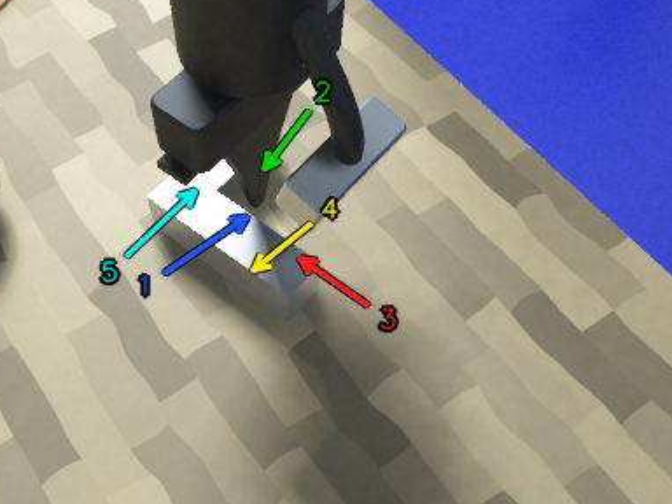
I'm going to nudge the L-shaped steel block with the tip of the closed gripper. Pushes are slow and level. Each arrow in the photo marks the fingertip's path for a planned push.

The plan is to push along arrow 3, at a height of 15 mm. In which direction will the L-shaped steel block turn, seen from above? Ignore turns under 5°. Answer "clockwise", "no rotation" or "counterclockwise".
no rotation
